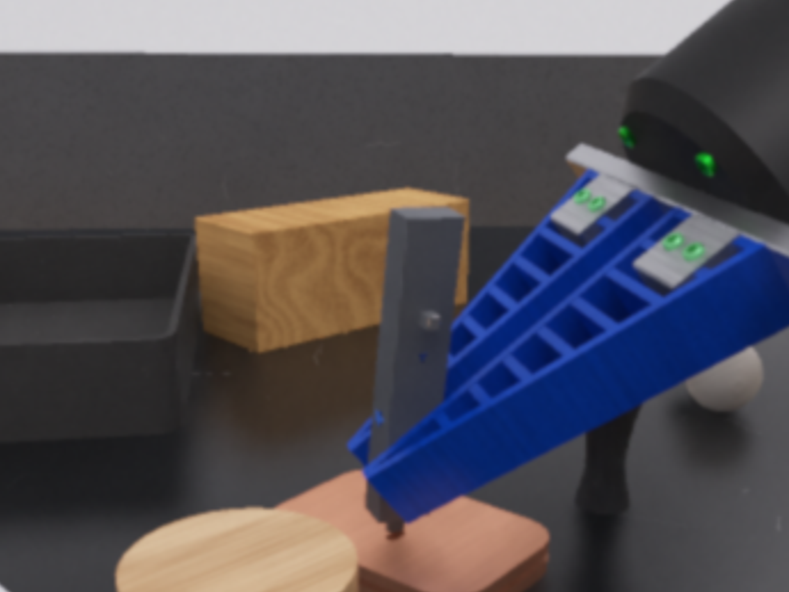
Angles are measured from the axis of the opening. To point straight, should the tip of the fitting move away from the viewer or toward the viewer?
toward
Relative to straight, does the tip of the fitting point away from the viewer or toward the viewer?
away
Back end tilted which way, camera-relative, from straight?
Toward the camera.
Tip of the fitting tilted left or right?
Left
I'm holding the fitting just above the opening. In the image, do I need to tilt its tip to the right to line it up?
Yes
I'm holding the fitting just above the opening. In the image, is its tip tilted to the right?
No
